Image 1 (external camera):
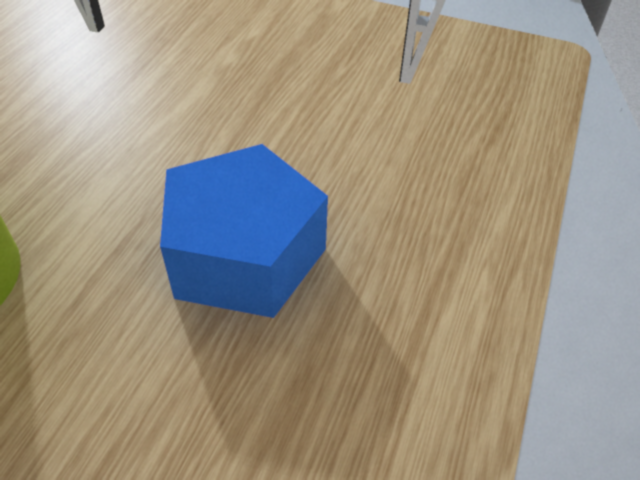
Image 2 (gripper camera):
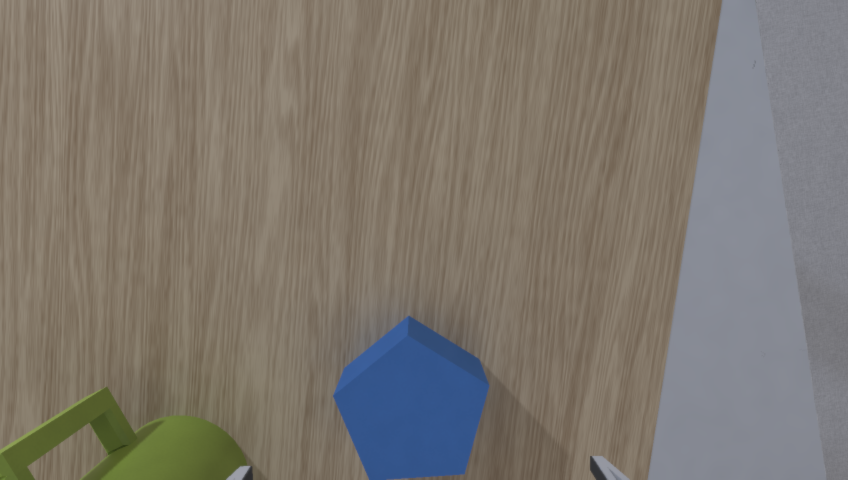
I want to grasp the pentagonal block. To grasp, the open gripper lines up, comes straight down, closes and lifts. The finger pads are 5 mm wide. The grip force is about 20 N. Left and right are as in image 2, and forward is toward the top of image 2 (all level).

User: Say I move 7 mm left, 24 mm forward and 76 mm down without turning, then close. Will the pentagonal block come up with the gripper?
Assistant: No.
